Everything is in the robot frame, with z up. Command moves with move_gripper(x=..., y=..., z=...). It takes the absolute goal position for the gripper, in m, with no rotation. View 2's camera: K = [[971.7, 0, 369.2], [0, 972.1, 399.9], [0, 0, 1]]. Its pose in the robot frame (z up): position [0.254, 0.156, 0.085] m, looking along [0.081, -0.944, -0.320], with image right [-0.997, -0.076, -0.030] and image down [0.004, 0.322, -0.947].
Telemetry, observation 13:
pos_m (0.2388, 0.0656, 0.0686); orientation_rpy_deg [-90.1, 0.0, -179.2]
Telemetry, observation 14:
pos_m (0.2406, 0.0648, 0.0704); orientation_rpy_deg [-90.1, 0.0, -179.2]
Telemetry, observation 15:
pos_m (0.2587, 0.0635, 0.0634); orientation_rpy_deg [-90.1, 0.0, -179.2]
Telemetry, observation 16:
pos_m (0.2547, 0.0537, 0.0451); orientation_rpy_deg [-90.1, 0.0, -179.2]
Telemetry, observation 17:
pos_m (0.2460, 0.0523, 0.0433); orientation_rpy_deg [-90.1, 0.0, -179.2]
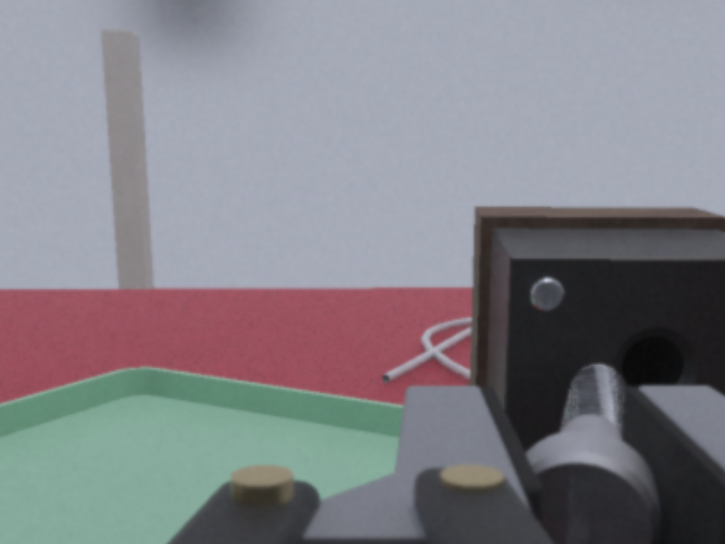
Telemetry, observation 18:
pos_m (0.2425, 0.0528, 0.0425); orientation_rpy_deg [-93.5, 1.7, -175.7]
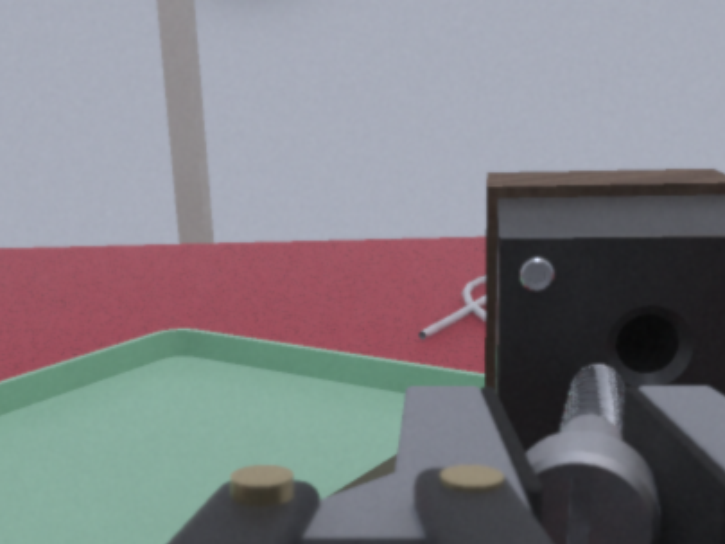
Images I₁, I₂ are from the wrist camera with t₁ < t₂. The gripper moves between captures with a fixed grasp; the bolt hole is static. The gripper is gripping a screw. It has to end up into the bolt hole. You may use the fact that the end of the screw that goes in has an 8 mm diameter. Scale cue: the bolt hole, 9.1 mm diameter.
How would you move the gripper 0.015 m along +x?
move_gripper(x=0.2575, y=0.0528, z=0.0425)
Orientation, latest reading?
[-93.5, 1.7, -175.7]
